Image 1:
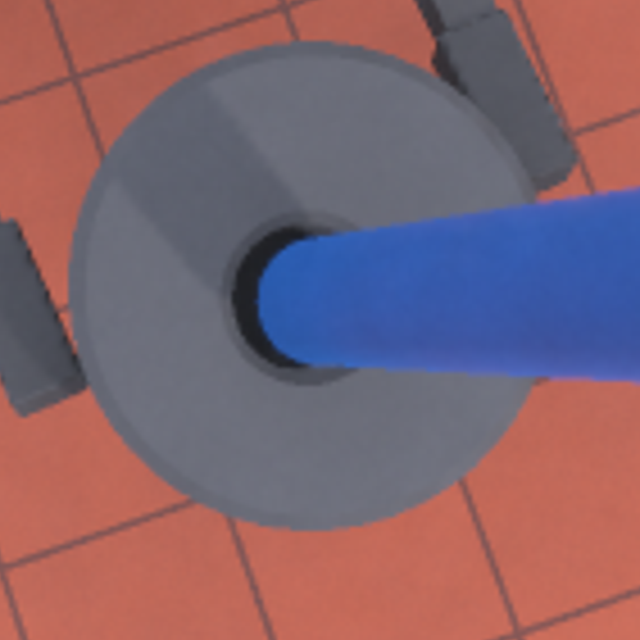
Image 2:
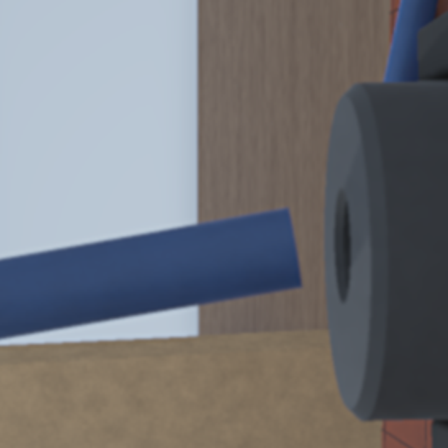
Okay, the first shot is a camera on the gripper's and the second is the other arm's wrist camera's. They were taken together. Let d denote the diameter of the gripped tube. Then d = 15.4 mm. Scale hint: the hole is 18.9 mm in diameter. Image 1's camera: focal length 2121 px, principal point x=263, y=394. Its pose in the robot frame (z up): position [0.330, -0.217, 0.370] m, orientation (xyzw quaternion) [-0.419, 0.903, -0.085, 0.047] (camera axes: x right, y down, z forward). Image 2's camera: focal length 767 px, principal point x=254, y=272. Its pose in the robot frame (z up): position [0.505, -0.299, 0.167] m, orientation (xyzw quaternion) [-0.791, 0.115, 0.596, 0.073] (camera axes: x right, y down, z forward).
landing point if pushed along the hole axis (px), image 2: x=341, y=246
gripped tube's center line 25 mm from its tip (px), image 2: x=165, y=270
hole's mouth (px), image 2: x=341, y=245
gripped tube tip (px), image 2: x=295, y=247
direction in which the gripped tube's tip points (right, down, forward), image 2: [0.98, -0.17, -0.03]
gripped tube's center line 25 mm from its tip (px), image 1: x=381, y=298
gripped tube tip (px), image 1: x=319, y=301
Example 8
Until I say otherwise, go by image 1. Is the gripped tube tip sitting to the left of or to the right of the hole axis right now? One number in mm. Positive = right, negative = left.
0.4
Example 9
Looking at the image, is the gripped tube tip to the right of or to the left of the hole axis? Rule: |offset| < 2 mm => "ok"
ok
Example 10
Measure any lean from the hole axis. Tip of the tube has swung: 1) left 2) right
1
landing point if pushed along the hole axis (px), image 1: x=310, y=301
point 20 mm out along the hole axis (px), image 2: x=235, y=247
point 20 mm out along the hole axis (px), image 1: x=327, y=296
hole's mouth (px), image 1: x=307, y=298
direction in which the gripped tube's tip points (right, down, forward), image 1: [-0.25, -0.03, 0.97]
